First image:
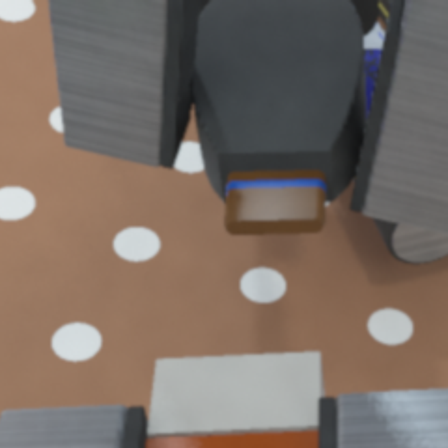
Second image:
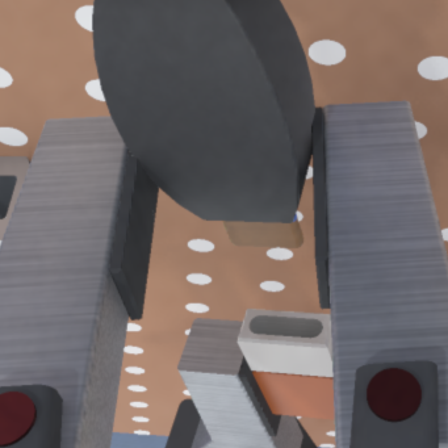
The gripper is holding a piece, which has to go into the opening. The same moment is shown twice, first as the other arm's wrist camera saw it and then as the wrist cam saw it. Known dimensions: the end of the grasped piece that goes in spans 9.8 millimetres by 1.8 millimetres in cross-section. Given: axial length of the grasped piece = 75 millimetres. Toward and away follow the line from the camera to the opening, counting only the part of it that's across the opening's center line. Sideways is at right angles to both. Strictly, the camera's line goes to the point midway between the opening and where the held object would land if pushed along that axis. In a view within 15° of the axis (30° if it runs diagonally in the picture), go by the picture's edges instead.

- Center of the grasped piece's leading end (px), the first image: (274, 227)
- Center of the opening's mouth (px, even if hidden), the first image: (243, 376)
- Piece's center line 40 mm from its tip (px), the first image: (284, 16)
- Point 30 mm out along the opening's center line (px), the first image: (254, 170)
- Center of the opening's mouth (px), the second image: (285, 326)
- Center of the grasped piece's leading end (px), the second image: (267, 241)
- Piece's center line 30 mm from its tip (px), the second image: (200, 61)
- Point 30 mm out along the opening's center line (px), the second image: (231, 192)
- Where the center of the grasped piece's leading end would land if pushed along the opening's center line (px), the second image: (300, 327)
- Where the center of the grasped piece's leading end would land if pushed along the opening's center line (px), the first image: (269, 375)

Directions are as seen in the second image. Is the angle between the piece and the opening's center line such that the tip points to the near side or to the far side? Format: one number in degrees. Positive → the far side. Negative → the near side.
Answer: 0

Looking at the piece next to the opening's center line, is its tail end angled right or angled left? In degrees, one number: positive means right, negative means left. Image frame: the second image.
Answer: 0

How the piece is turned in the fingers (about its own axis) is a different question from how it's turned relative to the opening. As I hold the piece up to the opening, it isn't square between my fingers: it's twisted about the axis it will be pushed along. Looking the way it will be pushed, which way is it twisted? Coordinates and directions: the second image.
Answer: Clockwise

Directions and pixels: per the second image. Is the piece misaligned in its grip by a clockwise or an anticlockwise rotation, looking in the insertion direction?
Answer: Clockwise

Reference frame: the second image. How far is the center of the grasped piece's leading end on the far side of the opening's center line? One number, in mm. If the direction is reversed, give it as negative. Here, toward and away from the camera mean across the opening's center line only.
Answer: -1.1

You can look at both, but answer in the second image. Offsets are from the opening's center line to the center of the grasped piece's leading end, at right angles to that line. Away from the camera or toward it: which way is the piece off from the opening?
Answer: toward
